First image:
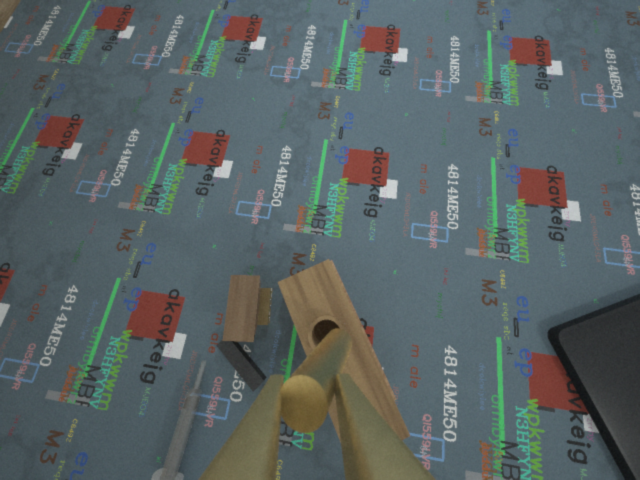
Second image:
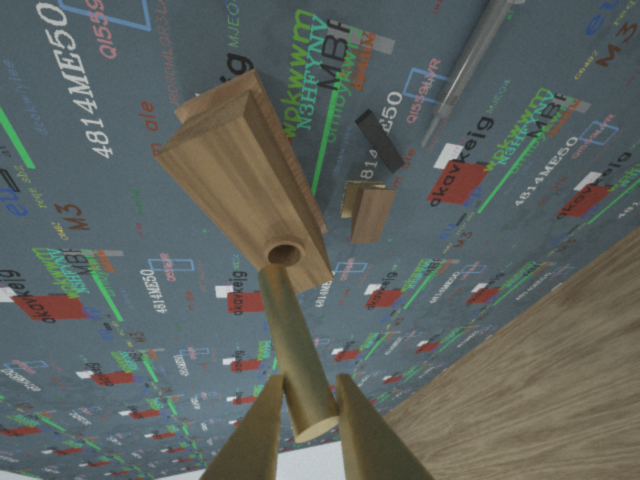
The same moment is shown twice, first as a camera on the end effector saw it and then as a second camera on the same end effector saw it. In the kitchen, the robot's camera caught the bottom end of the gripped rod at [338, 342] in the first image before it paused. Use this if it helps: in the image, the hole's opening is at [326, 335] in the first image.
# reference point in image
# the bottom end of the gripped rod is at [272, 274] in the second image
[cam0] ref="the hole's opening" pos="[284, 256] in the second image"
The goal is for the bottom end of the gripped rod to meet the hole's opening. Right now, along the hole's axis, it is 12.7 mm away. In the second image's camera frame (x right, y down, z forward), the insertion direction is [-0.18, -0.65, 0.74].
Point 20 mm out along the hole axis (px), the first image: [326, 342]
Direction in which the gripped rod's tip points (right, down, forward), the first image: [0.22, 0.18, 0.96]
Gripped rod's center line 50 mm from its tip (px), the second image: [305, 383]
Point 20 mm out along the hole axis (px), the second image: [287, 287]
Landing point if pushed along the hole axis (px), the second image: [271, 255]
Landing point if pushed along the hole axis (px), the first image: [337, 338]
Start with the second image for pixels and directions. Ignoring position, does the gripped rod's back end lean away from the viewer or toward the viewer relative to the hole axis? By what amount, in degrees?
Toward, 4°
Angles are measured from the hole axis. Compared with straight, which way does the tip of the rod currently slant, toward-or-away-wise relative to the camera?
Away from the camera
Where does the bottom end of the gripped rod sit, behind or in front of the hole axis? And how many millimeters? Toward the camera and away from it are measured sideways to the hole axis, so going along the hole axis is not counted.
In front, 1.4 mm
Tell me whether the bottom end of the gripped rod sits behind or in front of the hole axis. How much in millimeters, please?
In front, 1.4 mm
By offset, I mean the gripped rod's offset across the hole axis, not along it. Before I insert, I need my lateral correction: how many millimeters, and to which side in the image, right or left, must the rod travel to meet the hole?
6.6 mm, right
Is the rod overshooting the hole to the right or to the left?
left
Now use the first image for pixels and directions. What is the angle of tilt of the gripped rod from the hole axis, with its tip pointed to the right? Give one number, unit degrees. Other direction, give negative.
11
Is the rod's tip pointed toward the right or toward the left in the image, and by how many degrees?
Toward the right, 11°
